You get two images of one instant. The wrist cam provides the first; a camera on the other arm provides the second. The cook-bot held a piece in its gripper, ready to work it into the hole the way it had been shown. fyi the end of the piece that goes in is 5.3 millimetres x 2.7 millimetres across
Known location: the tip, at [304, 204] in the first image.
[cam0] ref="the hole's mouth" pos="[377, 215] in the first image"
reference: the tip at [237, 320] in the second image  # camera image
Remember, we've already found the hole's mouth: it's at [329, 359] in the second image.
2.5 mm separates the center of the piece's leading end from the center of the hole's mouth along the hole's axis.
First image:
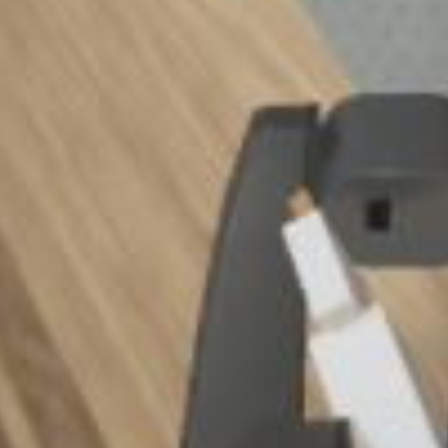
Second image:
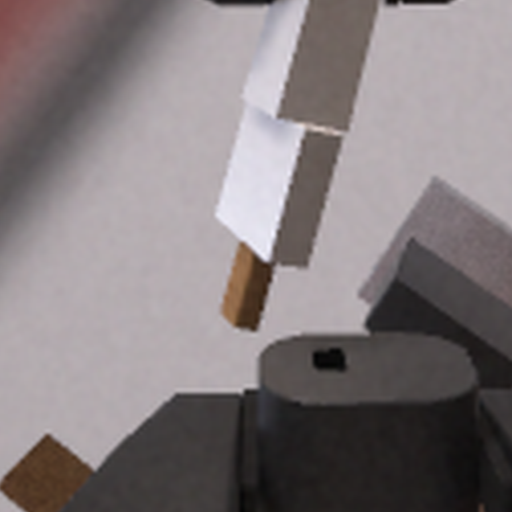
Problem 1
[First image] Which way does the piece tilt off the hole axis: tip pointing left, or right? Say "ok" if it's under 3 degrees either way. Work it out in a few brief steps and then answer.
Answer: Tip at [304, 204]
30 mm back along its center line: [379, 397]
If it were straight, that would be at [301, 411]
The difference has a component of 78.1 px right
At about 9.6 px/mm, that's 78.1 / 9.6 = 8.1 mm
Its tail end leans asin(8.1 / 30) = 16° that way, so its tip points left
Answer: Left
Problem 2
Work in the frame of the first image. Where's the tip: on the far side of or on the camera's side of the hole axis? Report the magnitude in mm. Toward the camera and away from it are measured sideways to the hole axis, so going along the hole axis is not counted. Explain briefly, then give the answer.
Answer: The first image: tip at [304, 204], hole at [377, 215]
The second image: tip at [237, 320], hole at [329, 359]
Let g be the gap along the axis, d the offset away from the first image's camera, and s the offset to the right in the first image
s ≈ -9.3 mm
In the first image it looks -1.9 mm out along the axis: 0.71 g + 0.7 d + 0.03 s = -1.9
In the second image it looks 3.8 mm out along the axis: 0.93 g - 0.37 d + 0.04 s = 3.8
Solving: g = 2.5 mm, d = -4.9 mm
Answer: Camera's side, 4.9 mm
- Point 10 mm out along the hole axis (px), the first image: [381, 274]
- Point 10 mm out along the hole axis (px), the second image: [328, 262]
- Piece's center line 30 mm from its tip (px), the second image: [311, 48]
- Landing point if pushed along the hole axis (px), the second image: [237, 344]
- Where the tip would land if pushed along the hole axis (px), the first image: [304, 190]
